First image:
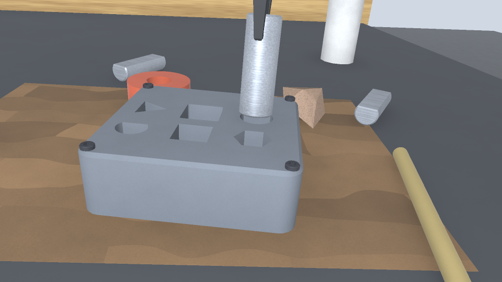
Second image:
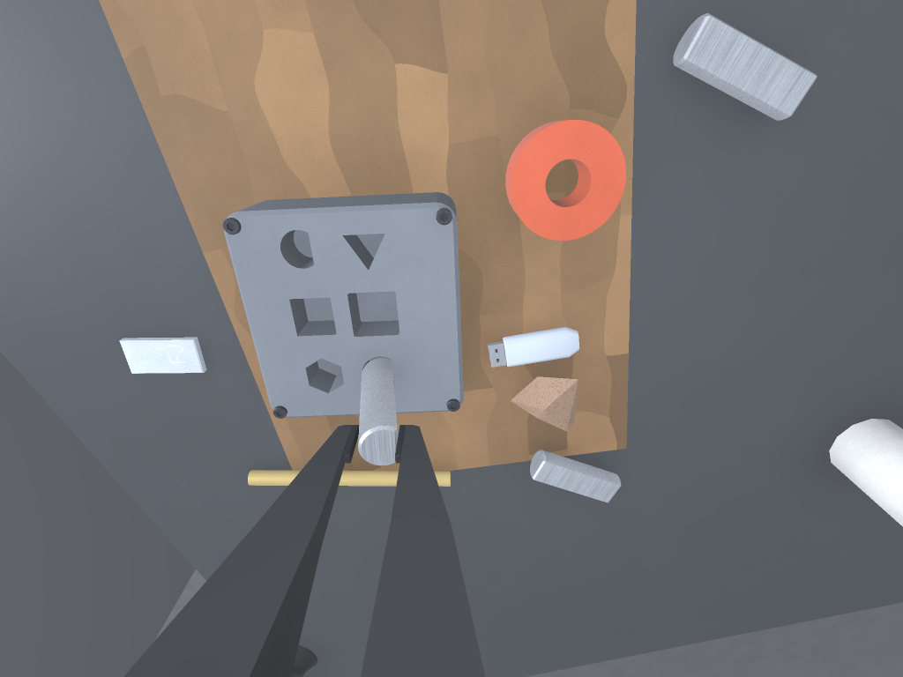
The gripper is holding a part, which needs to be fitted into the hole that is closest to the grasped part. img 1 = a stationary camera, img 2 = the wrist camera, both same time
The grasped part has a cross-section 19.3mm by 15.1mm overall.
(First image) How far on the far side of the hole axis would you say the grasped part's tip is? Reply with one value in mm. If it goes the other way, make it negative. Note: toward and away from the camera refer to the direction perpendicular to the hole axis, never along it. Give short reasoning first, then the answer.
The first image: leading end at x=255, y=114, hole at x=256, y=117
The second image: leading end at x=381, y=374, hole at x=381, y=373
Let g be the gap along the axis, d the offset away from the first image's camera, and s the offset to the right in the first image
s ≈ -0.8 mm
In the first image it looks 1.7 mm out along the axis: 0.92 g + 0.39 d = 1.7
In the second image it looks -0.1 mm across the axis (right is positive): 0.93 d + 0.36 s = -0.1
Solving: g = 1.8 mm, d = 0.2 mm
=> +0.2
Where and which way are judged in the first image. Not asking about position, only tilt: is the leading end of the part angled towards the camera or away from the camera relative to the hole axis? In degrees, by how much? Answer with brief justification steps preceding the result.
If it were straight, the part would be seen about 68° from end-on
It's seen about 76° from end-on
Its rear end leans 76 - 68 = 8° away from the camera, so its leading end points towards the camera
=> Towards, 8°
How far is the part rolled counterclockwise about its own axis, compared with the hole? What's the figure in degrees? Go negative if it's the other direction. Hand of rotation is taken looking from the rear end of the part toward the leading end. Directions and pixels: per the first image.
-3
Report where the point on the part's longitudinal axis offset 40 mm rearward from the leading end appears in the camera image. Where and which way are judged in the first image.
x=262, y=43
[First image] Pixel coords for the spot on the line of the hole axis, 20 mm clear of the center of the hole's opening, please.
x=259, y=84
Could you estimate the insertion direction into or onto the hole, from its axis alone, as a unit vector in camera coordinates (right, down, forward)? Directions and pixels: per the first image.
[-0.07, 0.89, 0.45]
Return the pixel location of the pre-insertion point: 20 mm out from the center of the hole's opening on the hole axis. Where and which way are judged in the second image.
x=375, y=396
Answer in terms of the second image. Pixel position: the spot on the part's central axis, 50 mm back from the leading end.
x=383, y=438
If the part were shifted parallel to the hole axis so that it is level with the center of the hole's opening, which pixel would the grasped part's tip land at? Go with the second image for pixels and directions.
x=382, y=372
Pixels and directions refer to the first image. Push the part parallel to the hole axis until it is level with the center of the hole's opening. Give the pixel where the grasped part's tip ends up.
x=255, y=117
